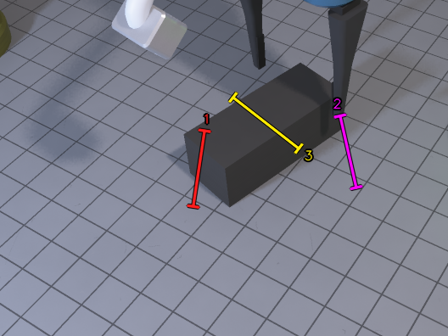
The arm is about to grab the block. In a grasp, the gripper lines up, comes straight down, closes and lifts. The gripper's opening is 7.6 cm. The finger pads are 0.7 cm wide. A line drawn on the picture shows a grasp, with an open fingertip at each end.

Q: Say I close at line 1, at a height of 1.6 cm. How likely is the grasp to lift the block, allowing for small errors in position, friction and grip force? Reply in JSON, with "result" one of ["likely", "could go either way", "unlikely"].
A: {"result": "unlikely"}
